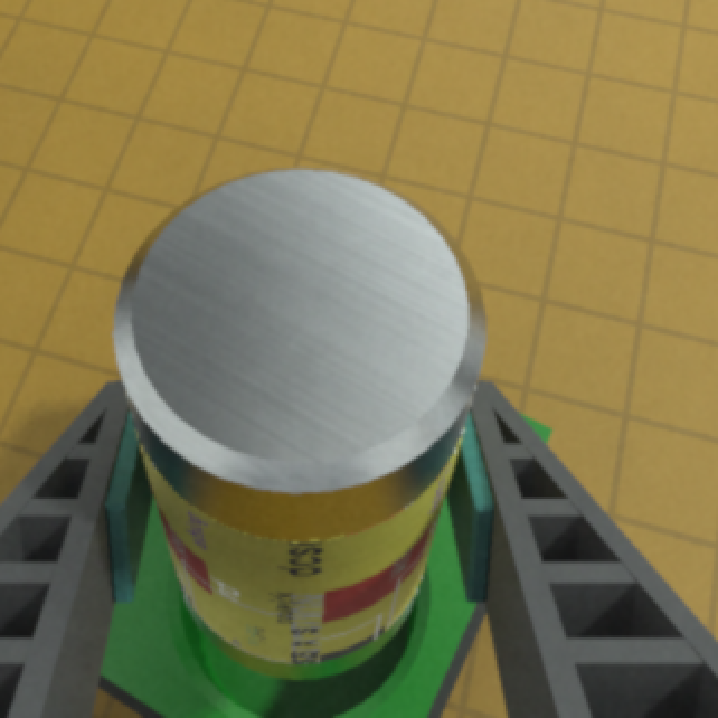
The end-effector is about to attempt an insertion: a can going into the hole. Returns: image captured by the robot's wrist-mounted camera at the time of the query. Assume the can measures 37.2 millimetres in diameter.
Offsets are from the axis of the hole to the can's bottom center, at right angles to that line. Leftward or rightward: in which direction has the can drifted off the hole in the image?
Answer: Rightward
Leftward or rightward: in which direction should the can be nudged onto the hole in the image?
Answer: Leftward
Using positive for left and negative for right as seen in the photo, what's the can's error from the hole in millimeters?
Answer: -1.3 mm
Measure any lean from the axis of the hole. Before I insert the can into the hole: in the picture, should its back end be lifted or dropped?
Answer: Dropped
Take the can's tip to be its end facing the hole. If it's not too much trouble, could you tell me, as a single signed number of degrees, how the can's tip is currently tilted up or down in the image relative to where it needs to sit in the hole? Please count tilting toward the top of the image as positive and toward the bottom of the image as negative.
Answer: -9°
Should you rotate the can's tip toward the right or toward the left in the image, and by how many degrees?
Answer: Toward the right, 2°
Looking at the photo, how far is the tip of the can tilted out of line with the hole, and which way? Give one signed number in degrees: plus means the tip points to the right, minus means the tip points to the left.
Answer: -2°
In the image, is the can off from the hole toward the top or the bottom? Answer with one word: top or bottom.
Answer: top
